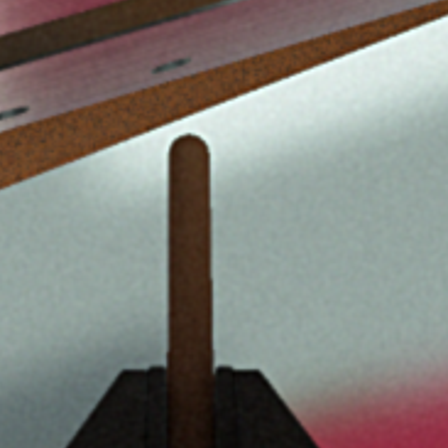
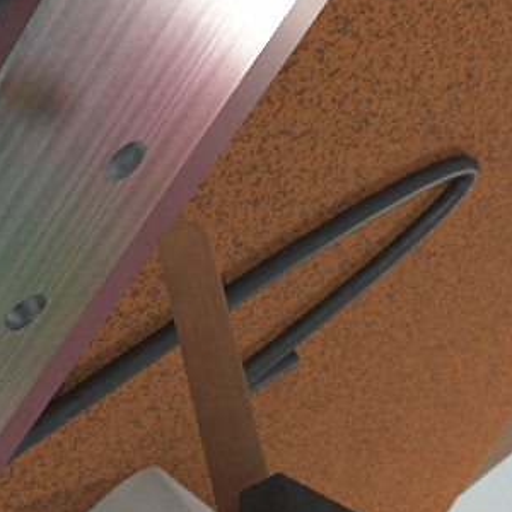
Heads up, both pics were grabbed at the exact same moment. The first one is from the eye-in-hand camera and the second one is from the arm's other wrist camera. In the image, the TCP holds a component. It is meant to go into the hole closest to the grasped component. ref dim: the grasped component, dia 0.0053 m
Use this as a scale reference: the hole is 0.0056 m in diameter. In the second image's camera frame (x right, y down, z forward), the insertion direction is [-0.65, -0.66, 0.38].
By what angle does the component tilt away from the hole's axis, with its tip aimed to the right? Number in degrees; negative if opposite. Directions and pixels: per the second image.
25
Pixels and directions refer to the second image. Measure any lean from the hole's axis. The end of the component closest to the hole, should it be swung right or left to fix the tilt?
It should be swung left.
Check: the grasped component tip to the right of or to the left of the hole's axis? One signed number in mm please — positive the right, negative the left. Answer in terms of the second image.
-0.5
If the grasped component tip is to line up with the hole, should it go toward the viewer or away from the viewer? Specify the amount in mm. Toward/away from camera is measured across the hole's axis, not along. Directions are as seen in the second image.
0.3 mm toward
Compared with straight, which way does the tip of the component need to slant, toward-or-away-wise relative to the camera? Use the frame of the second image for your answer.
Toward the camera
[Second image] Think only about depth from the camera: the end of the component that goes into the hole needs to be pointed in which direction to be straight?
Toward the camera
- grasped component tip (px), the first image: (188, 136)
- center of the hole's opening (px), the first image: (171, 65)
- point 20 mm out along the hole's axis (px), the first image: (218, 215)
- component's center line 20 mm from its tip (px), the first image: (189, 285)
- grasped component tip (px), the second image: (179, 224)
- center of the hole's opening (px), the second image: (125, 161)
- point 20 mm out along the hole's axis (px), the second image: (251, 292)
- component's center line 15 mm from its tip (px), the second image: (210, 354)
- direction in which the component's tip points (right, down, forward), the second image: [-0.22, -0.83, 0.52]
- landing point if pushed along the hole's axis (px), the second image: (123, 165)
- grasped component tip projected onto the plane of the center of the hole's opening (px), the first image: (167, 67)
